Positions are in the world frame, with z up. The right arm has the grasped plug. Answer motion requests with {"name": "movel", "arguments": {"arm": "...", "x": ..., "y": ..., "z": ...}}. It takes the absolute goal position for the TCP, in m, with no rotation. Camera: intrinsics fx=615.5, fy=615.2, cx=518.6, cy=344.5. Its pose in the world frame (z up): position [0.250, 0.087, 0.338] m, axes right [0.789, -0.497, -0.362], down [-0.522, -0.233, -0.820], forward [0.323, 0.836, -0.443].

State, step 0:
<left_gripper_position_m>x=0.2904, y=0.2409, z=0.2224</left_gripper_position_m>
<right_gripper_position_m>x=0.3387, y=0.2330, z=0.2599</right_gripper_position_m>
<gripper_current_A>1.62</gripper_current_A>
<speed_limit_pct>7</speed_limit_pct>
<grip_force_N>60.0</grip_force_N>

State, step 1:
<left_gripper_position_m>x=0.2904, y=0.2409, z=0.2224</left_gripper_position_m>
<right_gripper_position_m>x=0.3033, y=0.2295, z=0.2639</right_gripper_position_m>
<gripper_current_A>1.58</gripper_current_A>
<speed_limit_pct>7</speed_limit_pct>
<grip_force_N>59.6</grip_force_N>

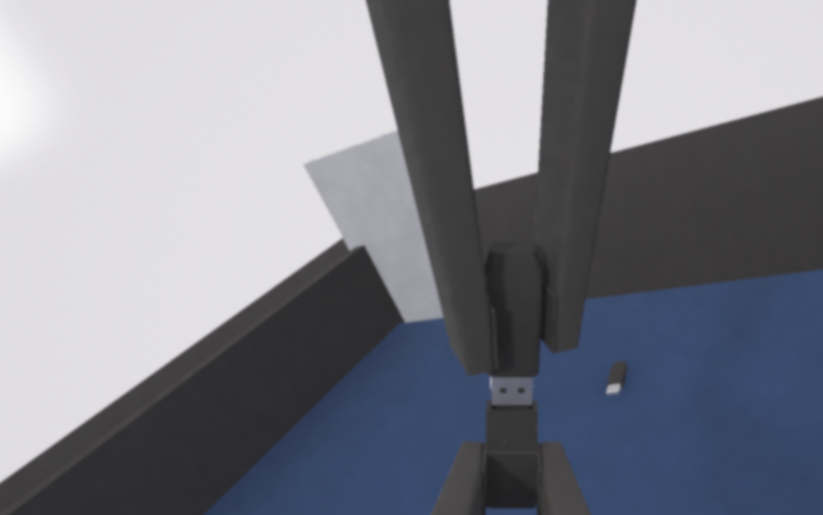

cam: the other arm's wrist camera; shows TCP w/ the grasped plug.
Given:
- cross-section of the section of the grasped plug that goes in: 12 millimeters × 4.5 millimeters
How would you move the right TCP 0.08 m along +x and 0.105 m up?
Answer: {"name": "movel", "arguments": {"arm": "right", "x": 0.3833, "y": 0.2295, "z": 0.3689}}
